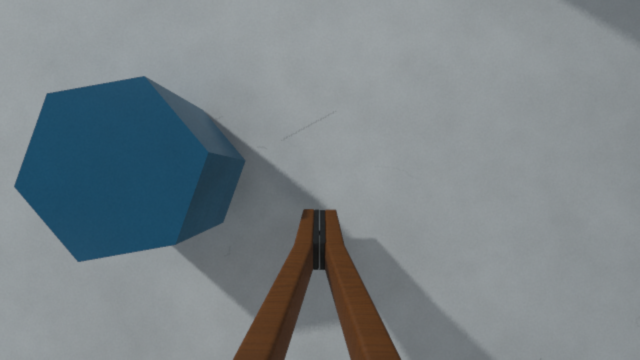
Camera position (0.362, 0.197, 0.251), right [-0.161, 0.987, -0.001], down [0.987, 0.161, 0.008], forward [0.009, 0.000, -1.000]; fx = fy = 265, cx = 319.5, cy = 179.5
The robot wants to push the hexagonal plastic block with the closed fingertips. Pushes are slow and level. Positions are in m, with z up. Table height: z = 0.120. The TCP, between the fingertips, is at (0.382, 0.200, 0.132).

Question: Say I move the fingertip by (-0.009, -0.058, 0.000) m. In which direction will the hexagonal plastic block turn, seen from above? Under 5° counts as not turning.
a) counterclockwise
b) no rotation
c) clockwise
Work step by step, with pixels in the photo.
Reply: The push goes from (319, 222) to (196, 182).
In the photo, it goes mostly left.
The center of mass is at (152, 171). Projected to the push's height, it's at (167, 171).
The push's line passes through the center of mass.
Pushing left, through the center of mass, slides it with almost no turn.
Answer: b
